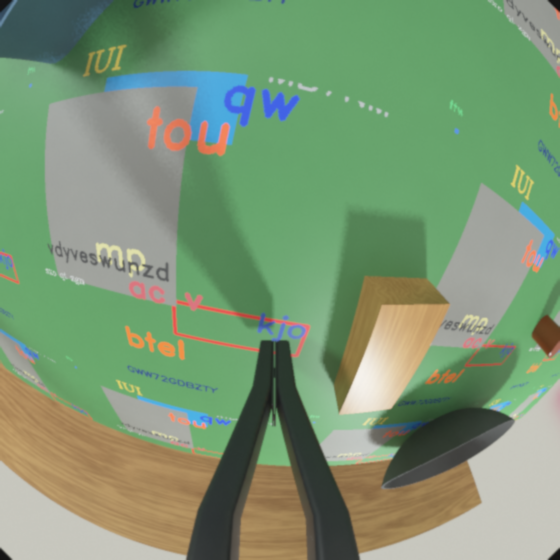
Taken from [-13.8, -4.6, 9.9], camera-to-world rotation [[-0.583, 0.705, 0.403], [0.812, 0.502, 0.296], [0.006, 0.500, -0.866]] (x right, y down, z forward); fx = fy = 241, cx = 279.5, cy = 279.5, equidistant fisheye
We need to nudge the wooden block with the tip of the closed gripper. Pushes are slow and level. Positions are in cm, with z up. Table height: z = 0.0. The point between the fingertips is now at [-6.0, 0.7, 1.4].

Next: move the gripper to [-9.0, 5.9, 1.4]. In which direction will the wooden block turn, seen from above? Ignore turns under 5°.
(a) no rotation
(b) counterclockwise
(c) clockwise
a

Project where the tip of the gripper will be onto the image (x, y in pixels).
[379, 356]

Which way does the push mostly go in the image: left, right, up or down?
right

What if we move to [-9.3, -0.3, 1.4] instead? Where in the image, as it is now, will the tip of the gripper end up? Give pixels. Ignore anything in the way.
[298, 304]

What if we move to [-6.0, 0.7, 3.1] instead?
[274, 381]
